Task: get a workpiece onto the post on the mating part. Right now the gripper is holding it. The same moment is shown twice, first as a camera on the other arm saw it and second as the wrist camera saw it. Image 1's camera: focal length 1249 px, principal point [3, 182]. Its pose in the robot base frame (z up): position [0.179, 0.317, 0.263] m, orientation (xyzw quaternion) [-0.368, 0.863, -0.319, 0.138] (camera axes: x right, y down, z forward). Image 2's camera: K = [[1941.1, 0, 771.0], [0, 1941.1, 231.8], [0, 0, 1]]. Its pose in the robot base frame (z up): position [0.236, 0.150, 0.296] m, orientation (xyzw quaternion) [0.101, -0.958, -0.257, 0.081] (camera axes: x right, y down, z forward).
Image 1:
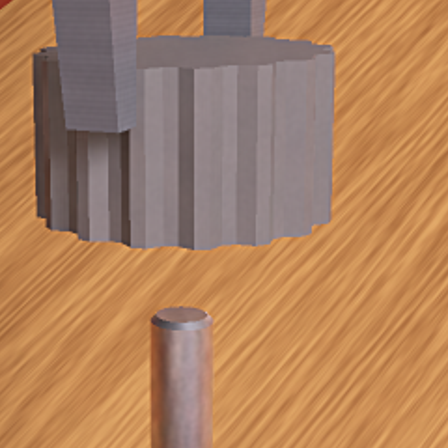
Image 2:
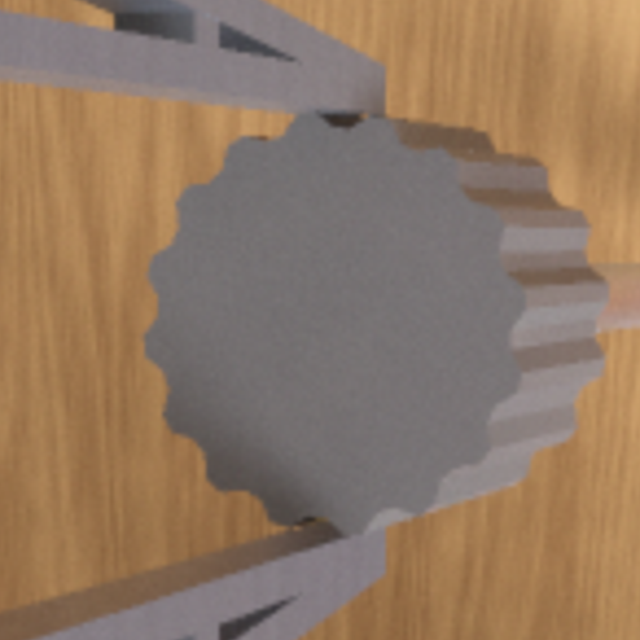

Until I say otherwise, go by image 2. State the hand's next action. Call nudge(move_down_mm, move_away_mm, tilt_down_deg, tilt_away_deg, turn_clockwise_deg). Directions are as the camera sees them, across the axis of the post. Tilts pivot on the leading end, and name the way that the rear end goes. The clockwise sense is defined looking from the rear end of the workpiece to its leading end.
nudge(0.0, 0.0, 0, 0, 0)
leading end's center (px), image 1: [181, 211]
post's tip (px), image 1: [181, 314]
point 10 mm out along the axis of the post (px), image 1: [181, 229]
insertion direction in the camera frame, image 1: [0.03, 0.98, 0.21]
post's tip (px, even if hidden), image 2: [488, 308]
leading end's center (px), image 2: [431, 313]
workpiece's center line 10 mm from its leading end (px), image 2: [377, 318]
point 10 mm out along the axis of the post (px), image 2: [441, 312]
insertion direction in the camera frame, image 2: [0.26, 0.00, 0.96]
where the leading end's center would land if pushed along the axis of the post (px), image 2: [488, 308]
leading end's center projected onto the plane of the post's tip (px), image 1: [181, 314]
